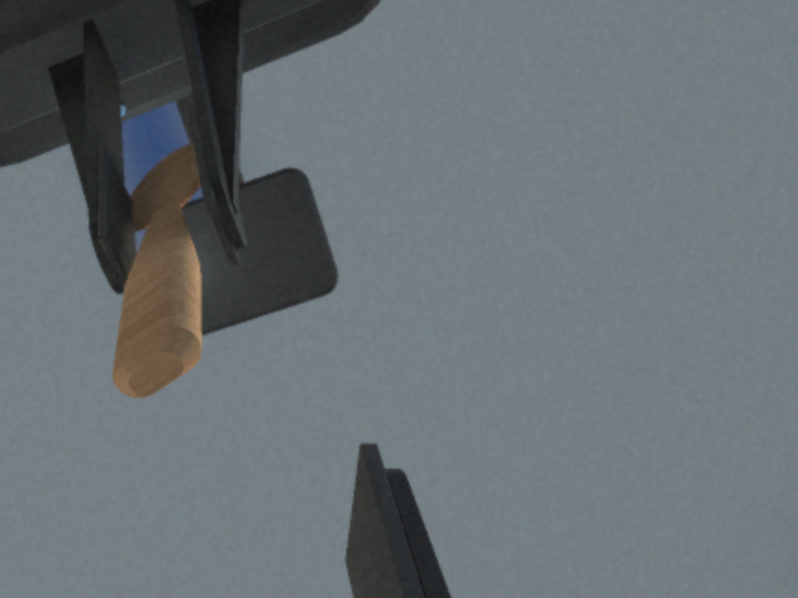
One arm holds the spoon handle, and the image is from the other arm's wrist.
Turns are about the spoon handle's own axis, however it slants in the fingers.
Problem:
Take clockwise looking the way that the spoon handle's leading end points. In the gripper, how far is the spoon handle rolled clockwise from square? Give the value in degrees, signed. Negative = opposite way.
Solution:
16
